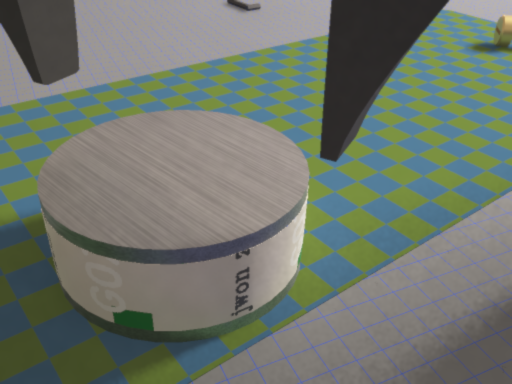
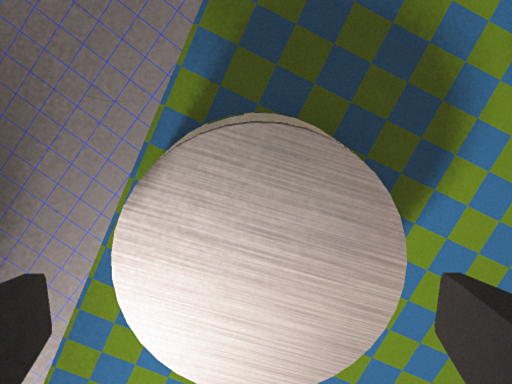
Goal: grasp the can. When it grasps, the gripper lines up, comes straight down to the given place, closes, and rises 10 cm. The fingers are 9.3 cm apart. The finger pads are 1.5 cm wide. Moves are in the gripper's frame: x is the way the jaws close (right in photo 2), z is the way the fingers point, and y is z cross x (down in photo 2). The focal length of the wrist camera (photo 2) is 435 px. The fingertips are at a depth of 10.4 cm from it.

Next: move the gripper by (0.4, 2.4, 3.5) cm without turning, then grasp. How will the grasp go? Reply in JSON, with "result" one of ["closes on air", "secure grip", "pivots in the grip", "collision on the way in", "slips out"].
{"result": "secure grip"}
